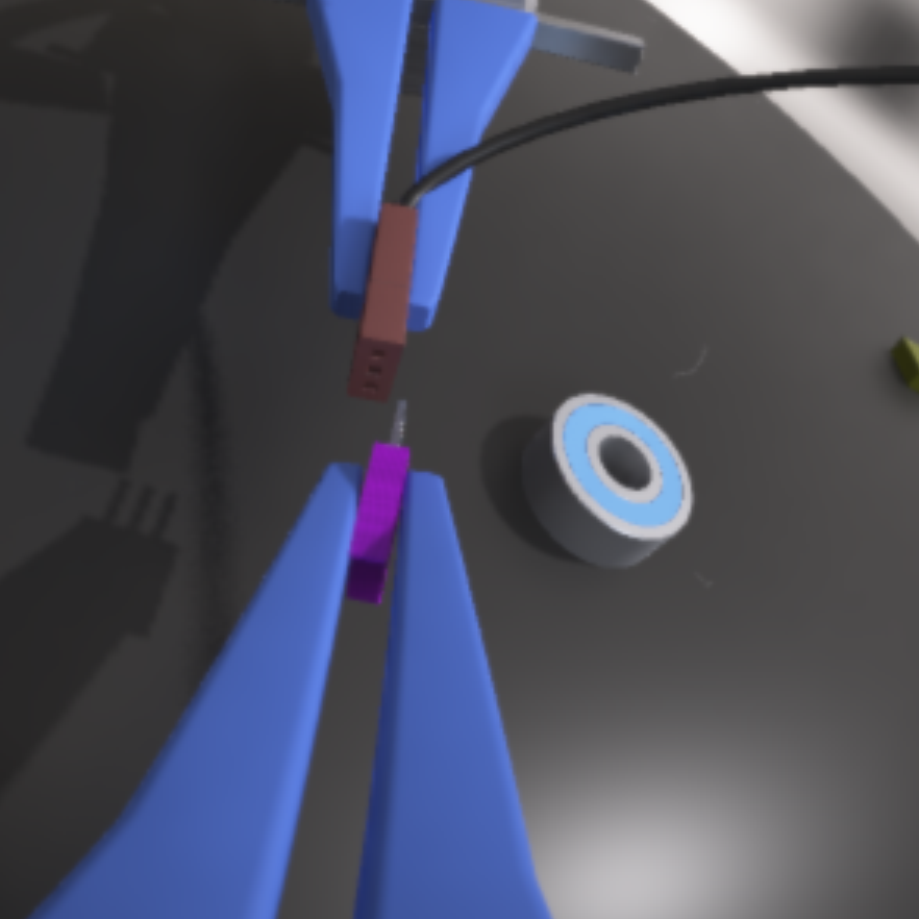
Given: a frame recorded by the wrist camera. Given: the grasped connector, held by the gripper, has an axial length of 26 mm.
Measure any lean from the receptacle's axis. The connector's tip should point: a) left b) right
a
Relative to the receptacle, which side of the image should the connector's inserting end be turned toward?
Left
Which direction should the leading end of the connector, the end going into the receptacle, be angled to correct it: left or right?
left
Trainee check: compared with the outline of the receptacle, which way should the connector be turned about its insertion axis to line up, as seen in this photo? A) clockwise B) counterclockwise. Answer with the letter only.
A
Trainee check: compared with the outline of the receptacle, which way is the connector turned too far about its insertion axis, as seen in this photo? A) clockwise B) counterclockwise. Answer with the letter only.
B
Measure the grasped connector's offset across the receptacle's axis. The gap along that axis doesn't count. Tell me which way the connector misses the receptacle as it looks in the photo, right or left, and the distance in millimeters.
Right, 4.5 millimeters
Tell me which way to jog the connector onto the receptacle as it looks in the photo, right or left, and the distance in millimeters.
Left, 4.5 millimeters
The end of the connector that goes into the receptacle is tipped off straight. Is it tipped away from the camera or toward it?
away
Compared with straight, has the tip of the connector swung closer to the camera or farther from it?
farther
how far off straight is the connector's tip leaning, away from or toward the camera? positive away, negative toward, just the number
+4.4°
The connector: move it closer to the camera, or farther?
Closer
